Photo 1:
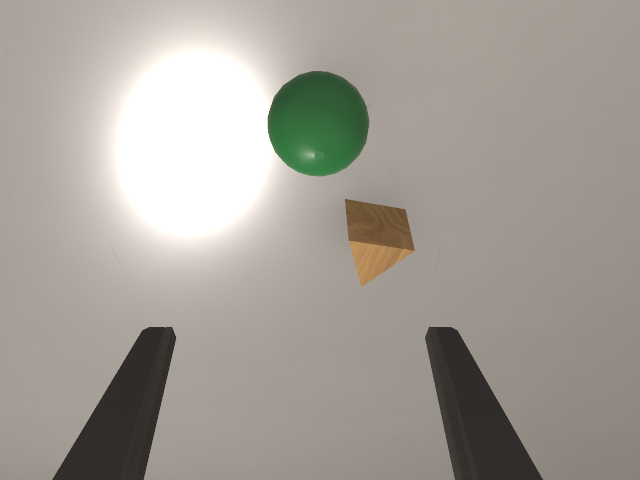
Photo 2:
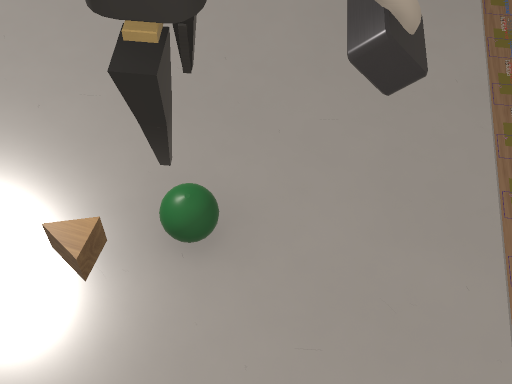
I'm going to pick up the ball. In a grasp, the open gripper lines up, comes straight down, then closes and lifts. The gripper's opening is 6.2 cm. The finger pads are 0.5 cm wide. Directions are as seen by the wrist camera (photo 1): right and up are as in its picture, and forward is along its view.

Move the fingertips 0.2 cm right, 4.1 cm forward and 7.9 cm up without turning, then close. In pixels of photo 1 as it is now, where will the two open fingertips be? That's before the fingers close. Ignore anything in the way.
(221, 71) and (404, 75)

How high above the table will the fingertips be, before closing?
2.6 cm

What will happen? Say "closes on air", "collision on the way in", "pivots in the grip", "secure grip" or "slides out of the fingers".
closes on air

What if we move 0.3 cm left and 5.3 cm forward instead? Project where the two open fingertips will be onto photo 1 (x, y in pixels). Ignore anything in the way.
(215, 301) and (384, 301)

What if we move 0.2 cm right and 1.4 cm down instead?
(182, 387) and (433, 385)

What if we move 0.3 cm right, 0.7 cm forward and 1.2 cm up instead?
(194, 279) and (430, 279)

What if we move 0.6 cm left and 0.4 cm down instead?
(151, 348) and (403, 347)
